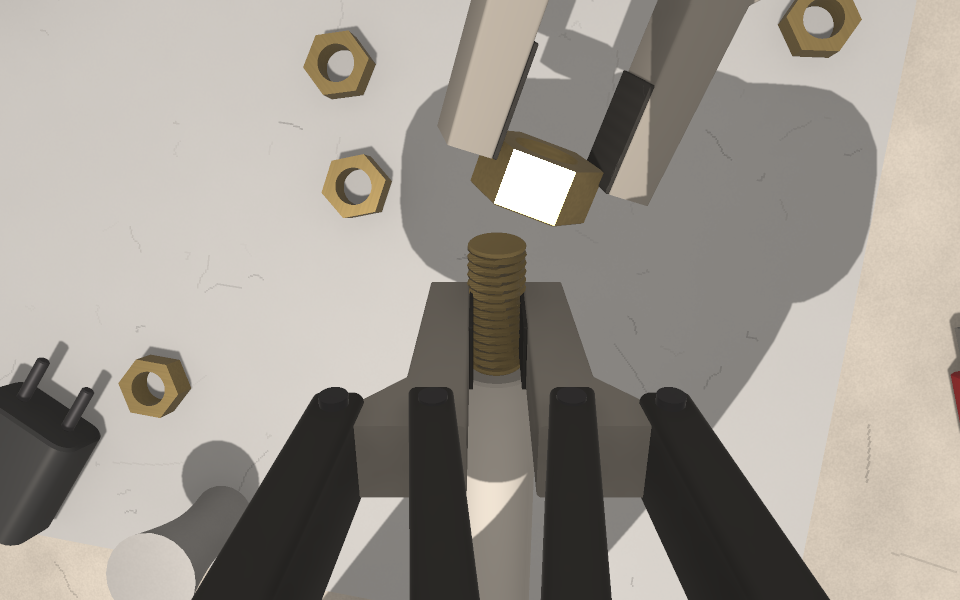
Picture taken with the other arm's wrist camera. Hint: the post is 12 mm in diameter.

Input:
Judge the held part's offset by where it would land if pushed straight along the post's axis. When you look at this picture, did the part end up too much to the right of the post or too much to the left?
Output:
right
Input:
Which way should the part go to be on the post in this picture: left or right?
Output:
left
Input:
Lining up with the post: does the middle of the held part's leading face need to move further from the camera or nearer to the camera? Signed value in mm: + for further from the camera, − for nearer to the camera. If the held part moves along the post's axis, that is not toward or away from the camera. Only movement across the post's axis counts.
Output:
5.6
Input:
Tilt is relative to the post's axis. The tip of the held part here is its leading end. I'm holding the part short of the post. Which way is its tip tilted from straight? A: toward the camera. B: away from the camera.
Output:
A
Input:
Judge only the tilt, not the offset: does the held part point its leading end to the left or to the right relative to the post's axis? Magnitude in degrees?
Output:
19° left
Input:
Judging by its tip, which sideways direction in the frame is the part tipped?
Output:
Left
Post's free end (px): (497, 243)
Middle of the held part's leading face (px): (526, 203)
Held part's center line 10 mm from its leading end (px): (546, 151)
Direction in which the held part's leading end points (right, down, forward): [-0.33, 0.87, 0.37]
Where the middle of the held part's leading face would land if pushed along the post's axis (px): (525, 255)
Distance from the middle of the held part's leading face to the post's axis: 7.8 mm
